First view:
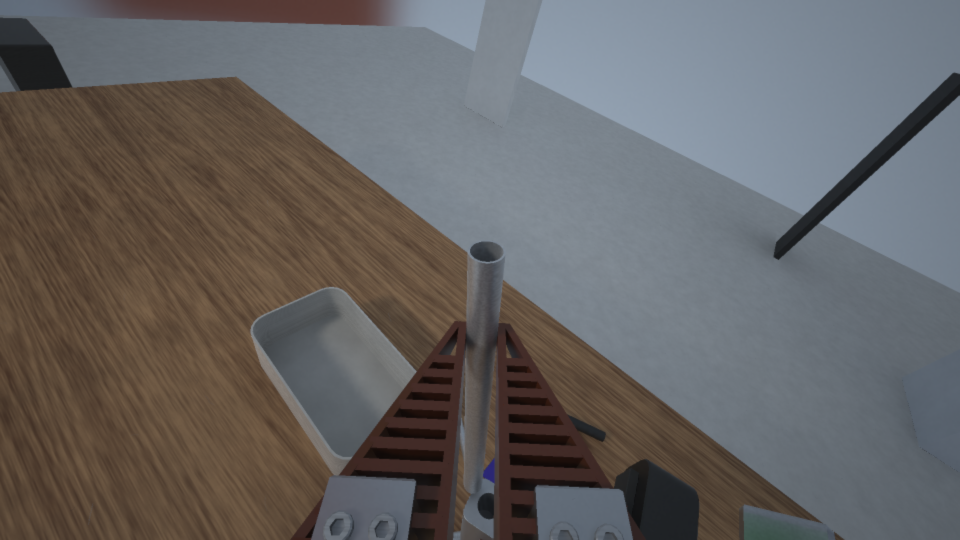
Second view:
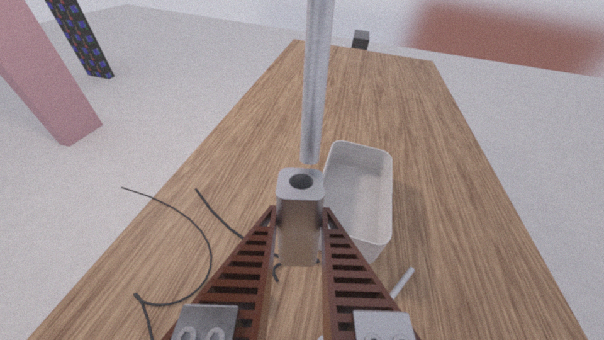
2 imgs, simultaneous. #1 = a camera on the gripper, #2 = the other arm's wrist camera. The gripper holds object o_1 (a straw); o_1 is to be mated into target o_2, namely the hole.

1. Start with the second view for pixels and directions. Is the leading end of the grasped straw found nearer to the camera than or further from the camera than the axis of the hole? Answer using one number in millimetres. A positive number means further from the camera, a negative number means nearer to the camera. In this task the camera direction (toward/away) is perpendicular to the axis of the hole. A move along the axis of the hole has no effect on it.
+11.8
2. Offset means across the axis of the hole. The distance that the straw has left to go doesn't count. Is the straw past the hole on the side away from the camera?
Yes
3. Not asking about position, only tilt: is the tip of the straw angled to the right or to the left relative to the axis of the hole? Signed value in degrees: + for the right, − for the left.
-0.7
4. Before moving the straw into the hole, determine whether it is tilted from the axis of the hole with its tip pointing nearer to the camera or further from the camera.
nearer
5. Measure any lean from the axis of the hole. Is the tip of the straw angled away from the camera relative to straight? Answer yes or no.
no
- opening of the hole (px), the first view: [488, 505]
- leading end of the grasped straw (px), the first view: [472, 483]
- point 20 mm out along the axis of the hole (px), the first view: [492, 492]
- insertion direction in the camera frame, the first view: [-0.07, 0.75, 0.66]
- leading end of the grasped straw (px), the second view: [309, 159]
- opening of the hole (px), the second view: [301, 181]
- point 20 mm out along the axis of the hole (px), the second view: [302, 143]
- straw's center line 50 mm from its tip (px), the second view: [317, 46]
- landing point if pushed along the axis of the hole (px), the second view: [308, 167]
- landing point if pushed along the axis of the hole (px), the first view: [472, 486]
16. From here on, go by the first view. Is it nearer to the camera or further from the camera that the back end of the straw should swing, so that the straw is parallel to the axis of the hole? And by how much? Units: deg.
nearer, 1.4°
